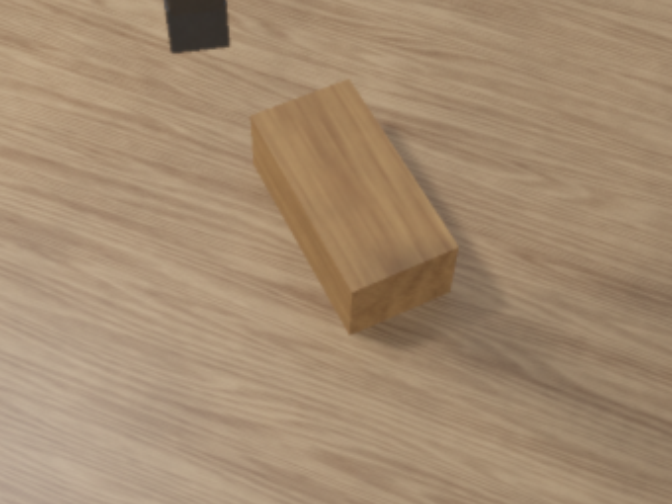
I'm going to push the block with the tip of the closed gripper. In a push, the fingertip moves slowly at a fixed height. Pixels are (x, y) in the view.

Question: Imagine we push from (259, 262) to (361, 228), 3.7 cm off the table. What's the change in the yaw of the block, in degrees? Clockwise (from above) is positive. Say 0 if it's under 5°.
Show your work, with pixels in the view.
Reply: In the view, it goes mostly right.
The center of mass is at (349, 203). Projected to the push's height, it's at (350, 185).
The push's line passes below the center of mass.
Pushing right, below the center of mass, turns it counterclockwise.
Answer: -26
